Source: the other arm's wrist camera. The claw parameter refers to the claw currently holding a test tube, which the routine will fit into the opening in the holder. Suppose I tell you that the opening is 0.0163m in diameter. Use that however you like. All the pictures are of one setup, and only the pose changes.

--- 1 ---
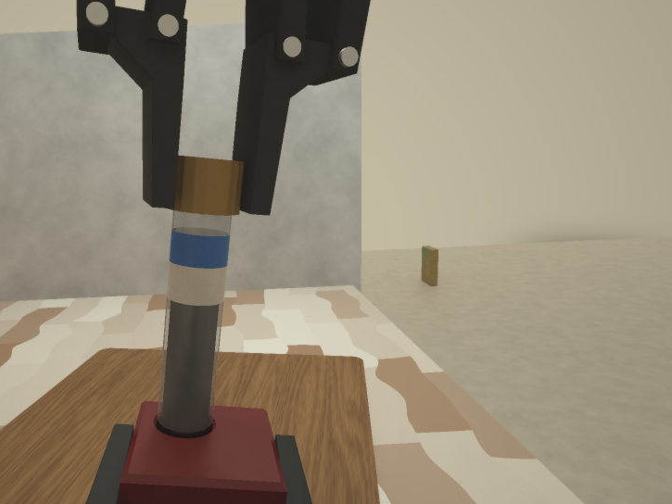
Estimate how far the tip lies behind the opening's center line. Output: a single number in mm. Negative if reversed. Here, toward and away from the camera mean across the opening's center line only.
0.0
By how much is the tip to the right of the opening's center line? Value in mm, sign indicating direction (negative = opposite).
0.0
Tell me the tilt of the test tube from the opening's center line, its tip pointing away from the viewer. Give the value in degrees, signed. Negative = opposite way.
0

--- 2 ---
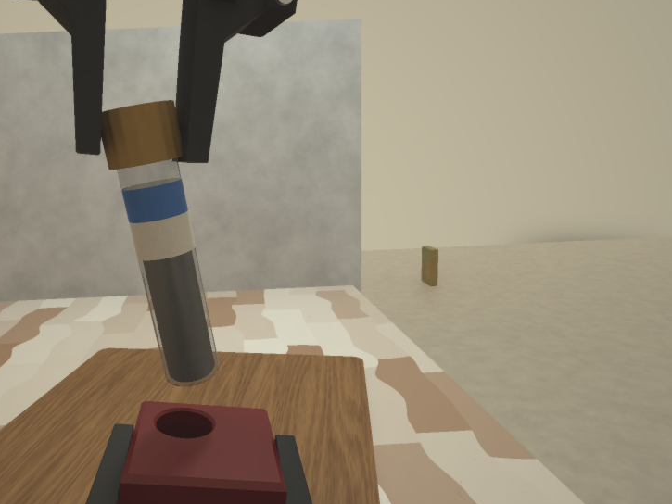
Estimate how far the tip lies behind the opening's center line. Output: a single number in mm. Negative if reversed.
2.0
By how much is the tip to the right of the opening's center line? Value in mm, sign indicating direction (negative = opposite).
1.2
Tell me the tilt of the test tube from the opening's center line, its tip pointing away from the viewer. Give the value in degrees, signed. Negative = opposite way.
4

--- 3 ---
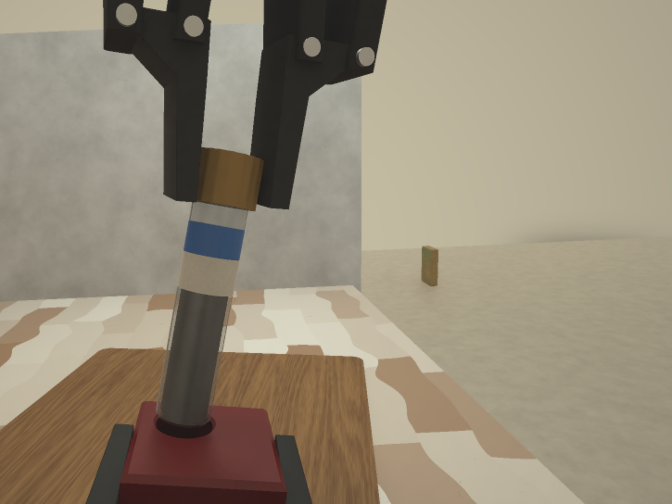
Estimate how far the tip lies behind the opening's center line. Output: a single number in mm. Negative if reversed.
-1.5
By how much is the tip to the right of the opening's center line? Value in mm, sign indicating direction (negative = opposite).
-0.7
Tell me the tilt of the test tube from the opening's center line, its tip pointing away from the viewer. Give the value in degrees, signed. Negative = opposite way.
-6

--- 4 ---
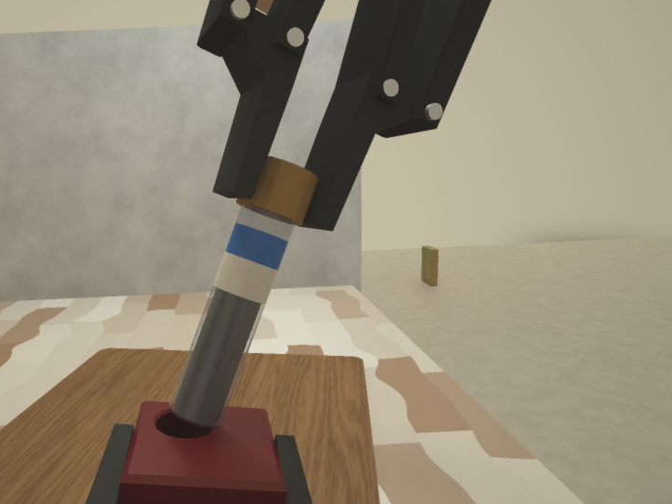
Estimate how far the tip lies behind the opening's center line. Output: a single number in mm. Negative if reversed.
-2.2
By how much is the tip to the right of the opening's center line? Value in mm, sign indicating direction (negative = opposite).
2.7
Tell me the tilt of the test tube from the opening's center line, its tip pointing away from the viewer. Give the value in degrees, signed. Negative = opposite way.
-8

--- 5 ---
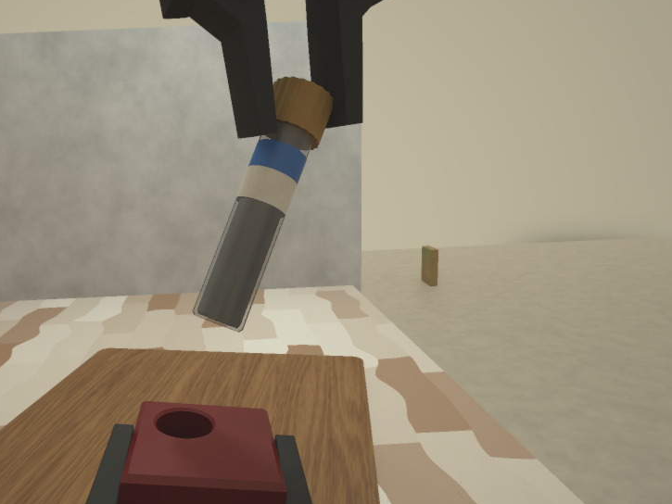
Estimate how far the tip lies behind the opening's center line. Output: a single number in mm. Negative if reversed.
5.9
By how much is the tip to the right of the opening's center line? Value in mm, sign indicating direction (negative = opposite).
6.5
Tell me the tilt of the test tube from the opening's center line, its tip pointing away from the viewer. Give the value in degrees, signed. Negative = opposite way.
-16
